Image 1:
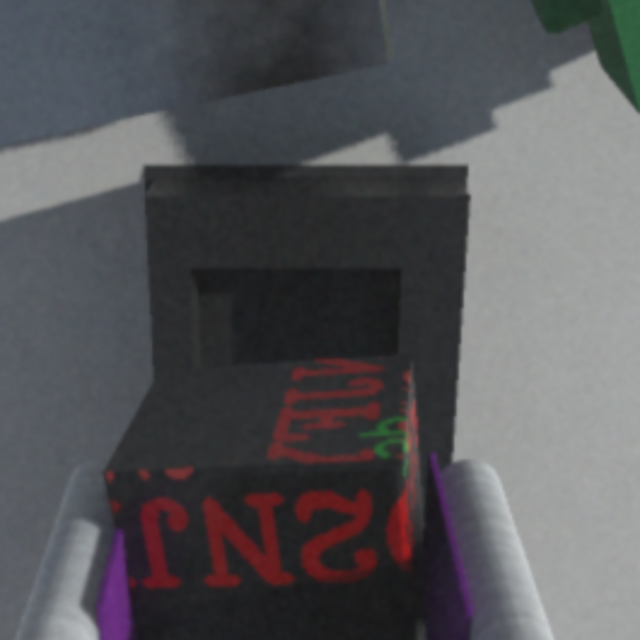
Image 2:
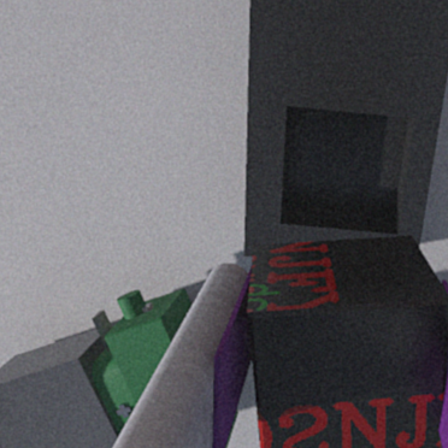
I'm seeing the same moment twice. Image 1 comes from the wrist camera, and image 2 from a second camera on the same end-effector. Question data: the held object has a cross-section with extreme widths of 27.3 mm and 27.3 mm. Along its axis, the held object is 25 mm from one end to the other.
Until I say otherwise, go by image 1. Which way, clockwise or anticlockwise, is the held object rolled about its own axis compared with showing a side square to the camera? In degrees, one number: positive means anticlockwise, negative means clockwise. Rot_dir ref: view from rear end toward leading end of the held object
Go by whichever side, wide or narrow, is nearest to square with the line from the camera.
19
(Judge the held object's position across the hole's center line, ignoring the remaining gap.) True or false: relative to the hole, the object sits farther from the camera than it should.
False
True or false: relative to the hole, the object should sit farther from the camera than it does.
True
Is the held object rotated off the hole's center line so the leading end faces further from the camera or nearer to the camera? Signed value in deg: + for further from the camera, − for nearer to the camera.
-5
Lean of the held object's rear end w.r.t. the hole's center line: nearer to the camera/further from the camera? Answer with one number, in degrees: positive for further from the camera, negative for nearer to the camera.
5
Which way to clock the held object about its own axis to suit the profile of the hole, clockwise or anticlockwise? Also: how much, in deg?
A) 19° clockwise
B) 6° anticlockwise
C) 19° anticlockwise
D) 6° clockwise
D
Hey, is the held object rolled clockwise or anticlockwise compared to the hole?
Anticlockwise
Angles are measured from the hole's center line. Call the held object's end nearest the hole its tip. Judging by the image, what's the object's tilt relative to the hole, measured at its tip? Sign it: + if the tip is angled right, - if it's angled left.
7°
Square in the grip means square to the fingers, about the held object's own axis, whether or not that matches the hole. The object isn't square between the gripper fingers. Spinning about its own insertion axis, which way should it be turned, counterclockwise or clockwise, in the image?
clockwise
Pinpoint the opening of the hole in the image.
[295, 369]
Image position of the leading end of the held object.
[298, 472]
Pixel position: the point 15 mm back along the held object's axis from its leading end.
[281, 540]
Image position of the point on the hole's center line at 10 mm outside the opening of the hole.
[295, 390]
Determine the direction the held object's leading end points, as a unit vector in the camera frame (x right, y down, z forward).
[0.14, -0.49, 0.86]
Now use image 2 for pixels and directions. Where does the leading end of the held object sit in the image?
[335, 309]
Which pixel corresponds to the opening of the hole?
[344, 173]
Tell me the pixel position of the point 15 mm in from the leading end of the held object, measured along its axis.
[344, 353]
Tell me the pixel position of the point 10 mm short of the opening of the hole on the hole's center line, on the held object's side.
[344, 186]
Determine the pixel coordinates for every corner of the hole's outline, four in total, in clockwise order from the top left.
[286, 105], [414, 118], [397, 234], [280, 223]
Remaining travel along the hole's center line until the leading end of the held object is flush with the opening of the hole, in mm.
57 mm
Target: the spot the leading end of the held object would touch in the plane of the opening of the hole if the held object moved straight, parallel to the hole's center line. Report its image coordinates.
[342, 196]
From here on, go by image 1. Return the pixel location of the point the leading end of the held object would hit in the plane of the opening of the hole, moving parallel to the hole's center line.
[295, 329]
